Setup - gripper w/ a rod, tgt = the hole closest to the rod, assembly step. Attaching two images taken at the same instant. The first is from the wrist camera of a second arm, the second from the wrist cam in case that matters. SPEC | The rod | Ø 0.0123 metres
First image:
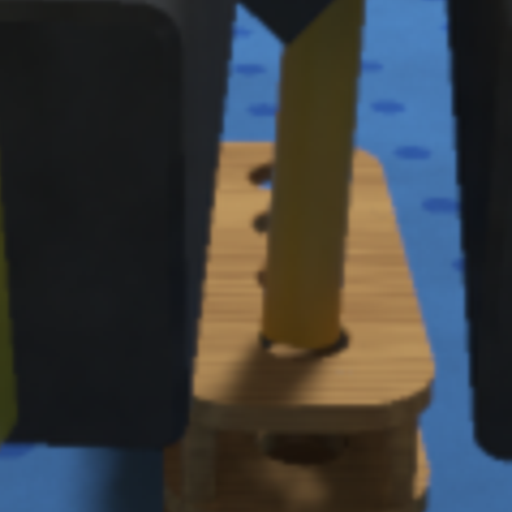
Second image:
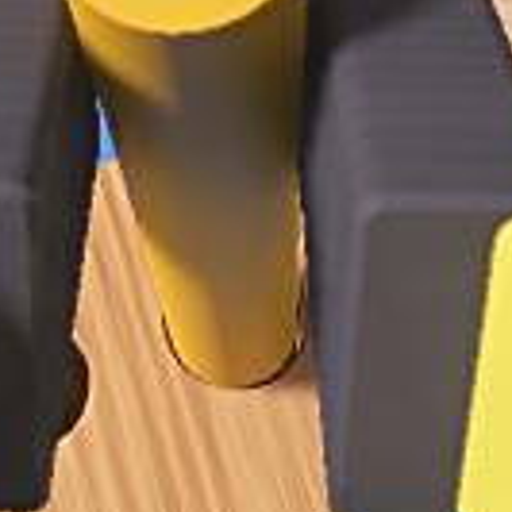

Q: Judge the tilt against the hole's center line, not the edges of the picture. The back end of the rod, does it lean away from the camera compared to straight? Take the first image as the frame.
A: Yes
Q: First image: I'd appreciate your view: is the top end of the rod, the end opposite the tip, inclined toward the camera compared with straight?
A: No
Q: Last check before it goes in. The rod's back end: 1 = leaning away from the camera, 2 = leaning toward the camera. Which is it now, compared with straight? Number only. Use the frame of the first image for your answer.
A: 1
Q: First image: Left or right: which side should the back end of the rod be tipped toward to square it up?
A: Left
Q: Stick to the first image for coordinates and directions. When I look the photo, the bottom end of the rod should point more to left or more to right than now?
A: right
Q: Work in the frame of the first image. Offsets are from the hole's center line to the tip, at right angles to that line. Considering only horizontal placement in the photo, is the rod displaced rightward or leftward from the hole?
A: It's displaced leftward.
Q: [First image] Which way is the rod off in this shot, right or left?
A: It's off to the left.
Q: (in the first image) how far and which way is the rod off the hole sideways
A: 0.9 mm left
